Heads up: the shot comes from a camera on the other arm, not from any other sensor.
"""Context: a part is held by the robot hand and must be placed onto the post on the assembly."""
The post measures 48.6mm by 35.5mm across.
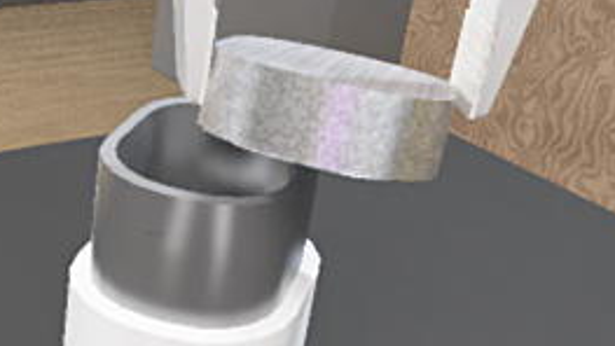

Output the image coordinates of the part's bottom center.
(320, 140)
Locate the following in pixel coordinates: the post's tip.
(216, 145)
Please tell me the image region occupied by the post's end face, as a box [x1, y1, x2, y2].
[101, 96, 323, 204]
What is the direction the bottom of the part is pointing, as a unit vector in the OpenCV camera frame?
[-0.20, 0.95, 0.25]
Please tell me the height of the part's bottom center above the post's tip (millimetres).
5.8 mm
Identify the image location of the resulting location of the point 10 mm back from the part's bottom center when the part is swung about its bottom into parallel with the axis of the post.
(331, 85)
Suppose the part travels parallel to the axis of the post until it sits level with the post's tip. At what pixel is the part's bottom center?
(315, 171)
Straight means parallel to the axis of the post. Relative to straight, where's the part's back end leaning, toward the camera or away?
It's leaning away from the camera.
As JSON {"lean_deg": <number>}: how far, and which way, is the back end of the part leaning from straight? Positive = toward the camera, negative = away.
{"lean_deg": -12}
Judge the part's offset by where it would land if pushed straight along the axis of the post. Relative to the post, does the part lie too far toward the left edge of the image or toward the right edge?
It lies too far toward the right edge.
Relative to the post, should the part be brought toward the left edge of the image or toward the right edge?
It should be brought toward the left edge.
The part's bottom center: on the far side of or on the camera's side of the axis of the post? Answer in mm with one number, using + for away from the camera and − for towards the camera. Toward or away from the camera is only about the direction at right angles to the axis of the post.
-4.8
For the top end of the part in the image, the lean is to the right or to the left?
right
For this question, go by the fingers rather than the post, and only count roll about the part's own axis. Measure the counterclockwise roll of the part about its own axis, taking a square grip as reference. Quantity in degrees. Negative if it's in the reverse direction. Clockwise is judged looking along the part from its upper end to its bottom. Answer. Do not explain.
-23
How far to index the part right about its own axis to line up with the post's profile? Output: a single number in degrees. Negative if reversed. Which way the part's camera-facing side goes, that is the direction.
-3
